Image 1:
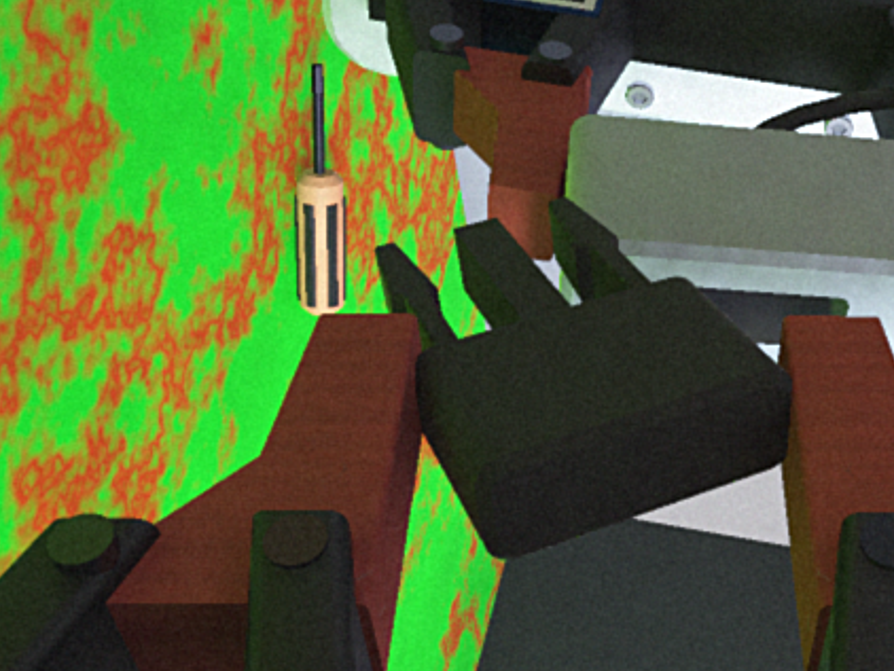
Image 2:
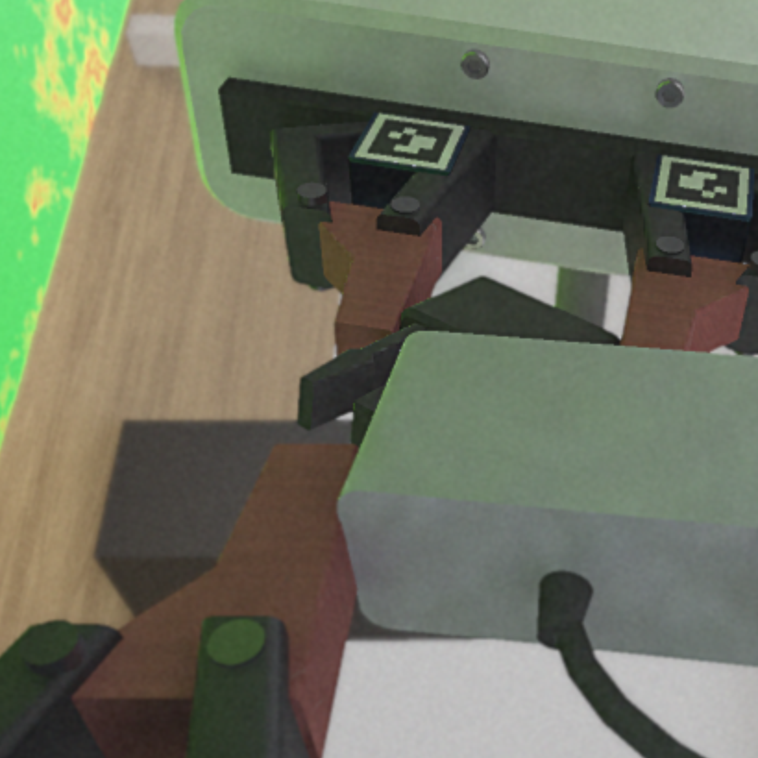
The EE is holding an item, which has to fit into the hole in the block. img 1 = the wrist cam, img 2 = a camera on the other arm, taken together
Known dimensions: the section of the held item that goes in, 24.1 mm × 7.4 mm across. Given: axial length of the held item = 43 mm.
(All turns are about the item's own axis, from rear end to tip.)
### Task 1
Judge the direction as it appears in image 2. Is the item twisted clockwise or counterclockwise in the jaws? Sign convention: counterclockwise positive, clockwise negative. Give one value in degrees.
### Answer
-5

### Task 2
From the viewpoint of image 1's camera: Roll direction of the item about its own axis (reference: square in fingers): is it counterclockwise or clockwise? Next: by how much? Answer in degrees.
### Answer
Counterclockwise, 5 degrees
